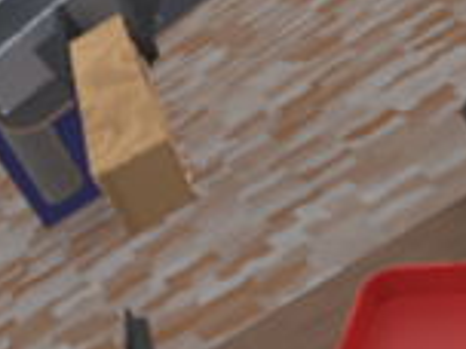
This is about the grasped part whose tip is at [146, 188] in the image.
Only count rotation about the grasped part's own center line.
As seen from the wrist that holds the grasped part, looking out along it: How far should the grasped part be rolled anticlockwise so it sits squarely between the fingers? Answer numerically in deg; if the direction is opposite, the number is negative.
-7
